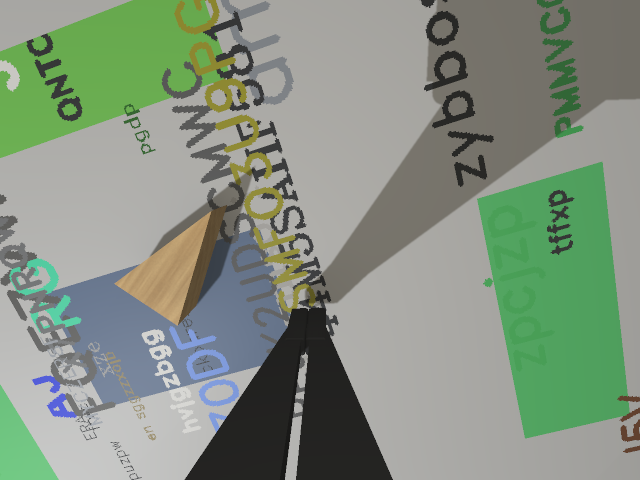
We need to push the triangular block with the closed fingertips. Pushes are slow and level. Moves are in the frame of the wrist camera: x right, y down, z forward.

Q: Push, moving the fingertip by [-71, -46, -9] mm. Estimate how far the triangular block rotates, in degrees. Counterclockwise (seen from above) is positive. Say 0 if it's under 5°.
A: 63

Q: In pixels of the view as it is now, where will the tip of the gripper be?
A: [158, 223]

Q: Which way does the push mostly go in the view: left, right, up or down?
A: left

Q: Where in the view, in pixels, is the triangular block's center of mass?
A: [178, 267]

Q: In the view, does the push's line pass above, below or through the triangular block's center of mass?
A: Above it
